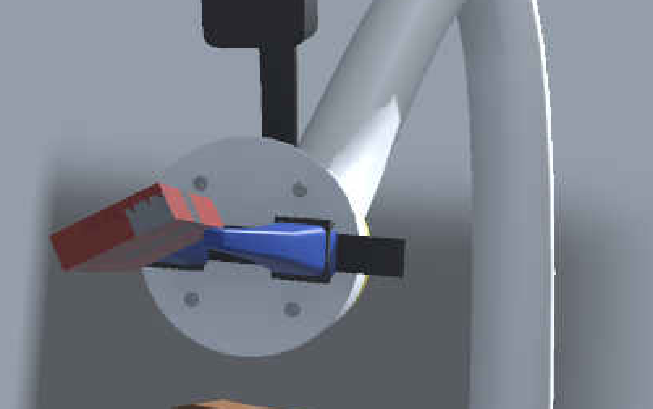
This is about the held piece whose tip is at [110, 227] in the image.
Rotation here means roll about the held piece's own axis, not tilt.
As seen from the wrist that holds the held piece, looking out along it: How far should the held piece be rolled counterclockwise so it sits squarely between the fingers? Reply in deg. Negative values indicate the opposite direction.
29
